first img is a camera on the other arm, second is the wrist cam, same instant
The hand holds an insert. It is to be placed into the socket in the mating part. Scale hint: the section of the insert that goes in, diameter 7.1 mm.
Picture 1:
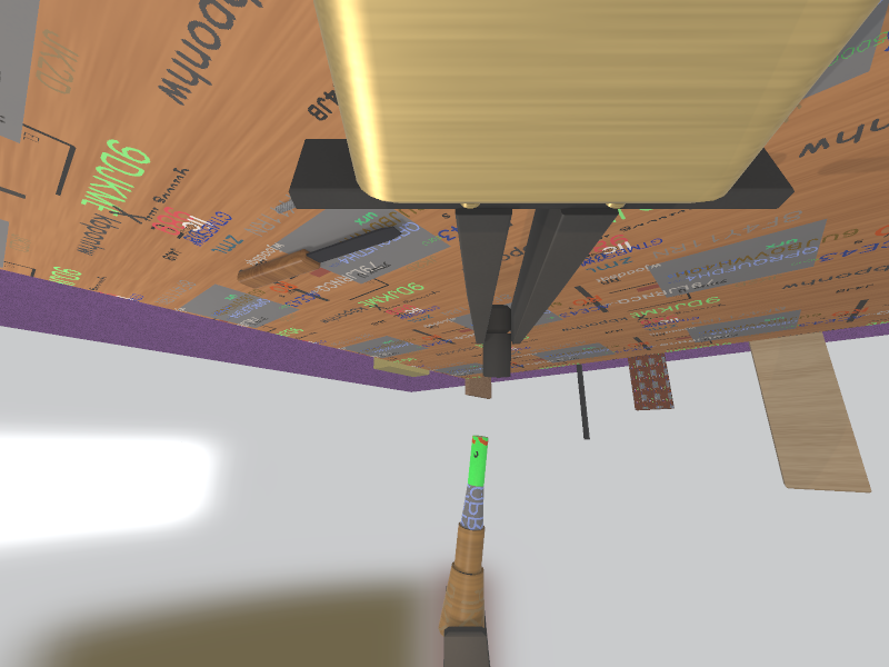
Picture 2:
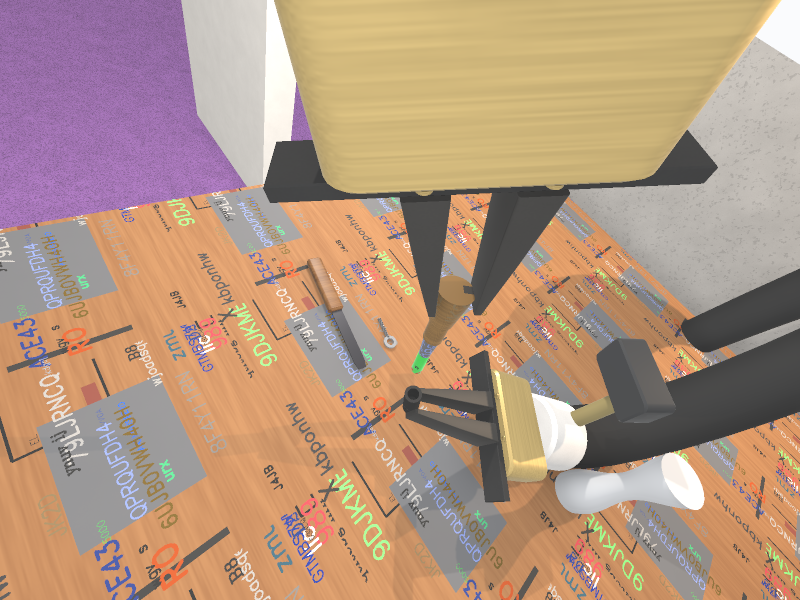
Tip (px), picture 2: (416, 369)
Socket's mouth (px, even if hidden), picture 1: (496, 375)
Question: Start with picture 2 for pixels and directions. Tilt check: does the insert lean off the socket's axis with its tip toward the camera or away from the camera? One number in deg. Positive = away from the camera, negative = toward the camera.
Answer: -9
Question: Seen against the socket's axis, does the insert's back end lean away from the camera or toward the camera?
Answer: Away
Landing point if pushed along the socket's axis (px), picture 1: (480, 375)
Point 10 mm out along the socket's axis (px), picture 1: (496, 398)
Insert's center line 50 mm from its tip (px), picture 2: (439, 323)
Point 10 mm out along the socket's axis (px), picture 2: (414, 389)
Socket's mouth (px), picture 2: (413, 393)
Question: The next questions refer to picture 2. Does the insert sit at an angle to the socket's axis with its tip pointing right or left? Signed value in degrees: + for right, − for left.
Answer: -8
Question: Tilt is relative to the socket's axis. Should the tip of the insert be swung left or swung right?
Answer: It should be swung right.
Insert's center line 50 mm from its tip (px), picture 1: (468, 558)
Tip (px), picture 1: (480, 436)
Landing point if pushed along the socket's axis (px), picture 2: (413, 384)
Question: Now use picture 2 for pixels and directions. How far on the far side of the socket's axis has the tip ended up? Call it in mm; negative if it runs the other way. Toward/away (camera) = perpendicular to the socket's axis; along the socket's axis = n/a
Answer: 7.0
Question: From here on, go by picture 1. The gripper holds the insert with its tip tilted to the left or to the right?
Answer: The tip is tilted to the right.
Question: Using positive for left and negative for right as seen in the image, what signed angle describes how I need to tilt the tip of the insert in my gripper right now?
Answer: 5°
